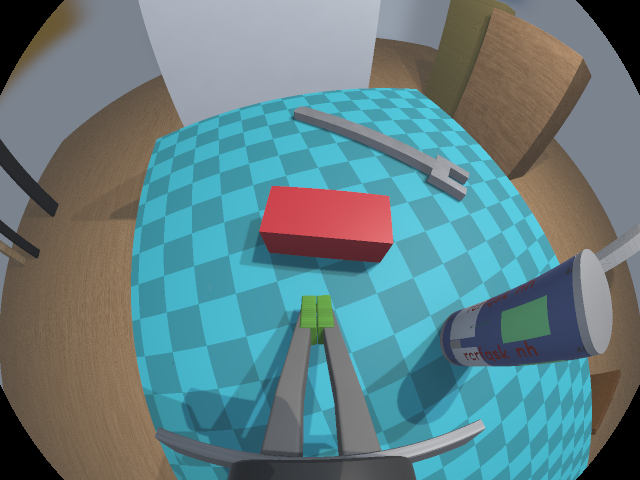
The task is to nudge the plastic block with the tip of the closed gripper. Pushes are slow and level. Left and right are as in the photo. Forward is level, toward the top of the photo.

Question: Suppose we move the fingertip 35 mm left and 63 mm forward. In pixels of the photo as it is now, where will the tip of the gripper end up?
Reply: (276, 228)

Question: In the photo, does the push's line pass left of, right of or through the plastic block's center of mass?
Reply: Left of it

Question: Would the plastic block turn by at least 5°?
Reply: Yes

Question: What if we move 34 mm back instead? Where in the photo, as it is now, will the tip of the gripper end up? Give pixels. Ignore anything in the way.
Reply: (316, 350)

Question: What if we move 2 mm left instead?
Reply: (314, 304)

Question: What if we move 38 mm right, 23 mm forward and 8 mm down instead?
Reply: (363, 277)

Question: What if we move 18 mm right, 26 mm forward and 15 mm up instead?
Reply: (341, 264)

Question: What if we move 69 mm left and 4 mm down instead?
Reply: (229, 301)
